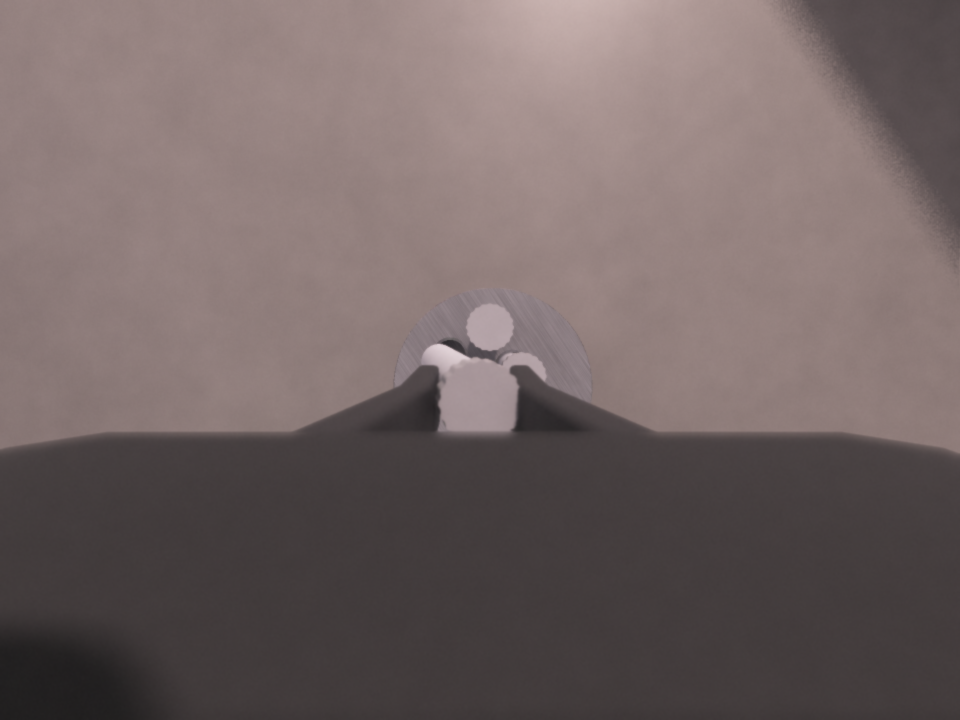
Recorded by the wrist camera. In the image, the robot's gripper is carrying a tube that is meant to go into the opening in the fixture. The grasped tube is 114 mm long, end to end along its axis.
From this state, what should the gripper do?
Tilt the tube's back end 10° to the left and 2° toward the top of the picture, pivoting on its tip. Shift the tube 3 mm to the right and 2 mm toward the top of the picture. Then push it straight in.
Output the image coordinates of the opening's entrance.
[450, 355]
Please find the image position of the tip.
[438, 361]
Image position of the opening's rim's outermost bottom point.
[450, 370]
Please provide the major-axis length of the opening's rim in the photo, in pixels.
30 px
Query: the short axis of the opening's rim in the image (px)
30 px
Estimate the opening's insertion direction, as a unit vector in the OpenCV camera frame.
[0.01, -0.03, 1.00]
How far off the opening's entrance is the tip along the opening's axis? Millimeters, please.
Can't tell exactly when looking along the axis: roughly 27 to 55 mm. A look from the side would settle it.
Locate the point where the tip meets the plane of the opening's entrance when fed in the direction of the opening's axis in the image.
[444, 357]
